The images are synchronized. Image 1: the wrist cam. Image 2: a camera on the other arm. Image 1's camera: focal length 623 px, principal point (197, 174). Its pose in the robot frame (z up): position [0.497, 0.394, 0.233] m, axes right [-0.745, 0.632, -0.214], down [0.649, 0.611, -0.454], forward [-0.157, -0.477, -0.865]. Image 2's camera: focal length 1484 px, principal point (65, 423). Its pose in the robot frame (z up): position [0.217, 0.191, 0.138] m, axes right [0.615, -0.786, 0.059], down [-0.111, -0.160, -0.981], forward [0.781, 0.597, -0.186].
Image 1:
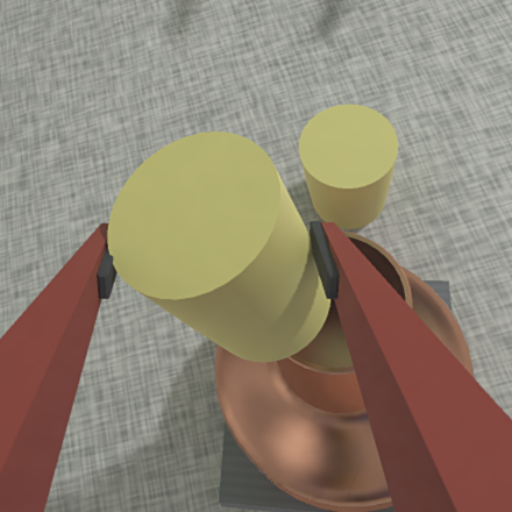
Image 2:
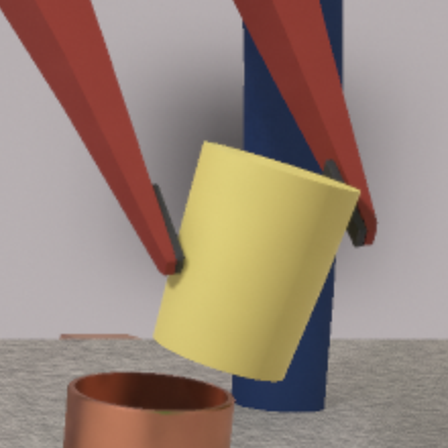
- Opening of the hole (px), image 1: (333, 297)
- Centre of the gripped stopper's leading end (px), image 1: (267, 298)
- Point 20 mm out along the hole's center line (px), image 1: (330, 262)
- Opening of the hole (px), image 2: (151, 390)
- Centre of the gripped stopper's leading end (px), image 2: (218, 356)
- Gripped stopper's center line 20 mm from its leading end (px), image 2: (248, 265)
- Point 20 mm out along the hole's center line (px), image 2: (159, 295)
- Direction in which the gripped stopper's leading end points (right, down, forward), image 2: [-0.29, 0.92, 0.25]
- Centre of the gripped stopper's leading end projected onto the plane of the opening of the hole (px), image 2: (215, 389)
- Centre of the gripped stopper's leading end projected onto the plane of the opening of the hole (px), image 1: (270, 309)

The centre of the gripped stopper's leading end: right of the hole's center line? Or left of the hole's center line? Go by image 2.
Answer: Right

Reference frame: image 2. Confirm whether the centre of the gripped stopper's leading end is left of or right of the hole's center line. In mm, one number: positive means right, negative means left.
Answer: 13

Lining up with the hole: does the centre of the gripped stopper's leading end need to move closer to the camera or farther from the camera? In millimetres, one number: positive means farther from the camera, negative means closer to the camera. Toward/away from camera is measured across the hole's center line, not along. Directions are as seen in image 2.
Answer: -6

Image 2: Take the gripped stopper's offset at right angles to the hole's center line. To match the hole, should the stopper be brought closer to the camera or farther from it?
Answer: Closer

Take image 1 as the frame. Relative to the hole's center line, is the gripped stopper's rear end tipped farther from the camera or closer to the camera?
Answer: Farther

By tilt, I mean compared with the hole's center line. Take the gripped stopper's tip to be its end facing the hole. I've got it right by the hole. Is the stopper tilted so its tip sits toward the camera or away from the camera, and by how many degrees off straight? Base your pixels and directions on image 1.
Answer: Tip toward the camera, 4°

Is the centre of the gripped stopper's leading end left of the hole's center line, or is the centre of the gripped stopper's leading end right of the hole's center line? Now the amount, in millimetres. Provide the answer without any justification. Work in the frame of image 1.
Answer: 15 mm left

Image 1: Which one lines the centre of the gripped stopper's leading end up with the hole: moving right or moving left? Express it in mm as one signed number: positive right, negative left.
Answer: 15
